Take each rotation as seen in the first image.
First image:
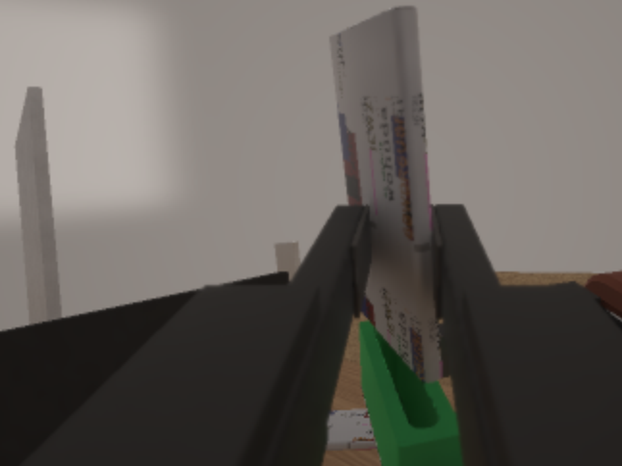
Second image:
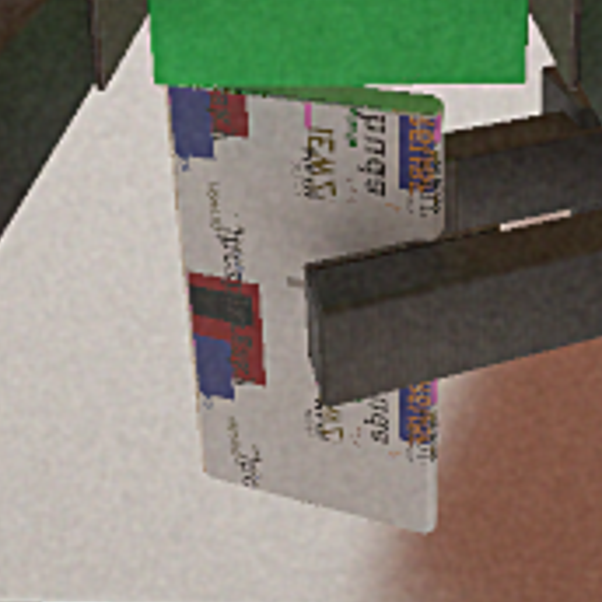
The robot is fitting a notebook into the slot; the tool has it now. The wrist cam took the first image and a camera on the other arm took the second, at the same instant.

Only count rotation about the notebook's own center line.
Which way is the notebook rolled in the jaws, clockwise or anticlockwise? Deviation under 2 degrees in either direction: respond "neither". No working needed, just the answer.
anticlockwise
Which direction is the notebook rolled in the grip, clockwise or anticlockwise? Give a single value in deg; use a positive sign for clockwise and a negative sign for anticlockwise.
-28
